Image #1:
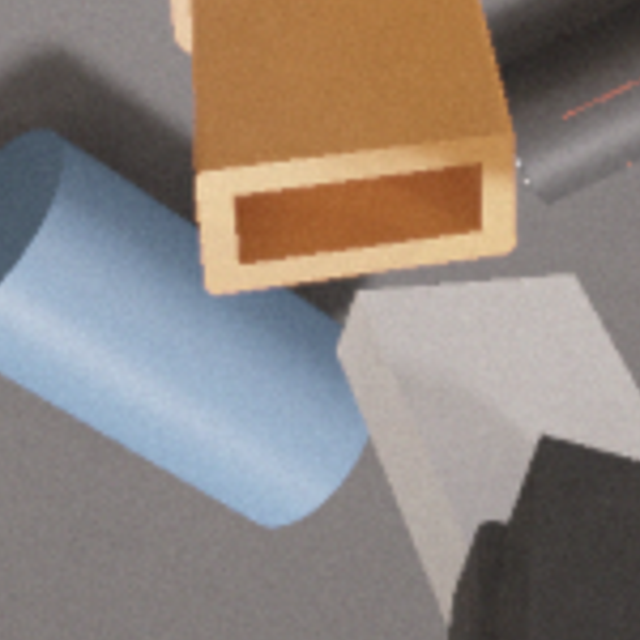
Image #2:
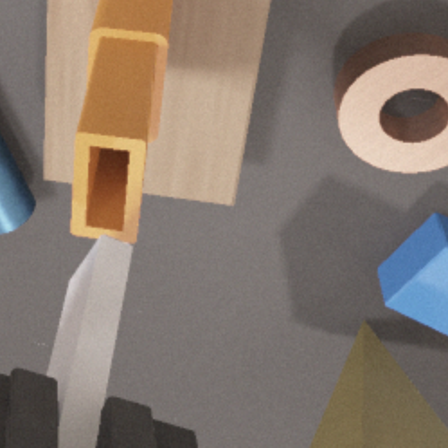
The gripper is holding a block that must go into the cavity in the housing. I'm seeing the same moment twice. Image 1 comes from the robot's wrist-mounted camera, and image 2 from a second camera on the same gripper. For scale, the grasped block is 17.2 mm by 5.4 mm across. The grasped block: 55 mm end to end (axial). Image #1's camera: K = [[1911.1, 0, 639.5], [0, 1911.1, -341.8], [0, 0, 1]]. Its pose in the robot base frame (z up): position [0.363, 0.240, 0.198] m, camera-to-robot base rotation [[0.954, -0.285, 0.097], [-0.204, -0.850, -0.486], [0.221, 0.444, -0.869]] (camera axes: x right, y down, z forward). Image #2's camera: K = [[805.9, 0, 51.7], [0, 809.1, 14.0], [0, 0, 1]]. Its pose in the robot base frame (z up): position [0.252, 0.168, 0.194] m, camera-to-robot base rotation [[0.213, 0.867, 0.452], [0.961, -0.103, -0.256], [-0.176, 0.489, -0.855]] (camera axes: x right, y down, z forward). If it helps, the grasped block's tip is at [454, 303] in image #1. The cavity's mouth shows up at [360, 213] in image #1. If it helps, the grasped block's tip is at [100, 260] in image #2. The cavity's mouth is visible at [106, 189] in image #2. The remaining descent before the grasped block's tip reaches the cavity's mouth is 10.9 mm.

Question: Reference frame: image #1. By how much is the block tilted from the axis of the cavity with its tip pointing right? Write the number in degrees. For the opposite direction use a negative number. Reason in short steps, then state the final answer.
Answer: Tip at [454, 303]
10 mm back along its center line: [506, 410]
If it were straight, that would be at [474, 412]
The difference has a component of 31.7 px right
At about 15.02 px/mm, that's 31.7 / 15.02 = 2.1 mm
Its rear end leans asin(2.1 / 10) = 12° that way, so its tip points left
So: -12
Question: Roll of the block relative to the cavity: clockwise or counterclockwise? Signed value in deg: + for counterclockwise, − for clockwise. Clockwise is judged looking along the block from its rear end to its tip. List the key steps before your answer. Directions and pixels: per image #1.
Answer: Across its tip, its midline runs from [354, 311] to [548, 295]
Matched to the cavity, that would run from [349, 337] to [553, 270]
So it's rolled about 18° clockwise
So: -18
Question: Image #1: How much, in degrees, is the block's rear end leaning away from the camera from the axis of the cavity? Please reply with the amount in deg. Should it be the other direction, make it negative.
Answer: 5
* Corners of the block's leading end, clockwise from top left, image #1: [361, 290], [556, 275], [540, 314], [346, 331]
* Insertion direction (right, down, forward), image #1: [-0.22, -0.44, 0.87]
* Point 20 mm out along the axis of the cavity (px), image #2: [91, 277]
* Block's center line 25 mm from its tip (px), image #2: [68, 410]
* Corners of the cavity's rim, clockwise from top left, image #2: [89, 145], [130, 150], [123, 231], [84, 226]
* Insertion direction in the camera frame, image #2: [0.18, -0.49, 0.85]
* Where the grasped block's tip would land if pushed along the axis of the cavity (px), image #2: [108, 214]
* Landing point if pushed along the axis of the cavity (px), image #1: [434, 197]
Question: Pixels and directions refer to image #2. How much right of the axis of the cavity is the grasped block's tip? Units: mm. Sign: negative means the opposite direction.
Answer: 1.0
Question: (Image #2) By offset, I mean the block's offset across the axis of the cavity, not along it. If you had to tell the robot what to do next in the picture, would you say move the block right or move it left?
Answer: I'd say move it left.
